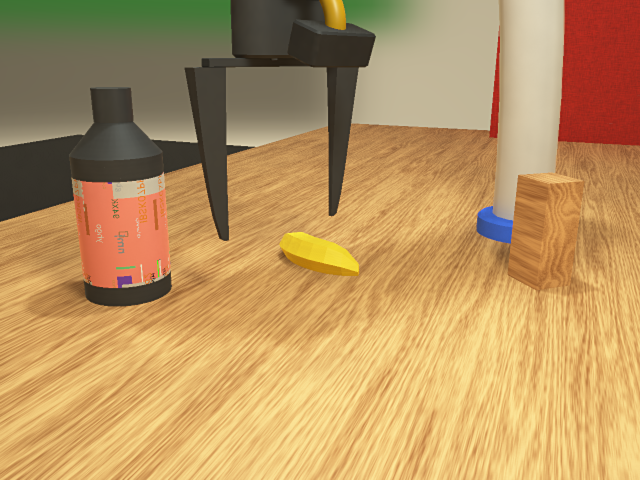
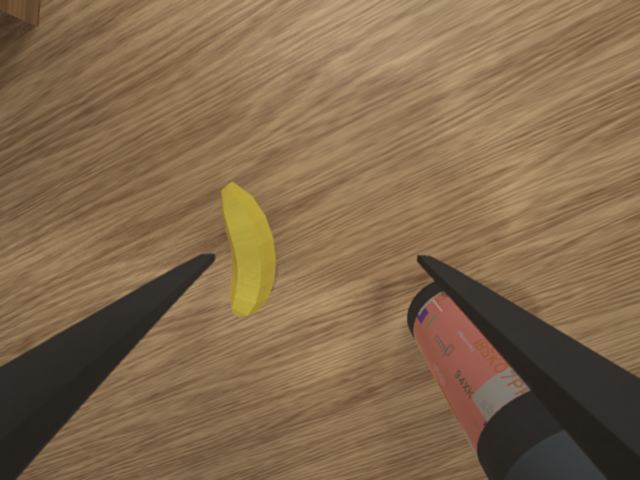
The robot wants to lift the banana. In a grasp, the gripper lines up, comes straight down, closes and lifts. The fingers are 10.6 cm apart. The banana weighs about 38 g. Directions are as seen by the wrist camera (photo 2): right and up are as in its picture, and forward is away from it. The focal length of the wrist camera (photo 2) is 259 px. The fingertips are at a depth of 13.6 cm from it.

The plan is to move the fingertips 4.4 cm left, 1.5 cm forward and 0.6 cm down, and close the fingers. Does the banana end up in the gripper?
No.

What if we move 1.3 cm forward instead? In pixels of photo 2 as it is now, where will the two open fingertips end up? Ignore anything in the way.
(224, 255) and (408, 256)

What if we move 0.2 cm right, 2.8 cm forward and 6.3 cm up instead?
(235, 153) and (403, 155)

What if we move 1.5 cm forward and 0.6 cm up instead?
(225, 245) and (407, 246)

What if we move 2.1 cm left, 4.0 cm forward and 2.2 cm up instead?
(208, 220) and (364, 221)
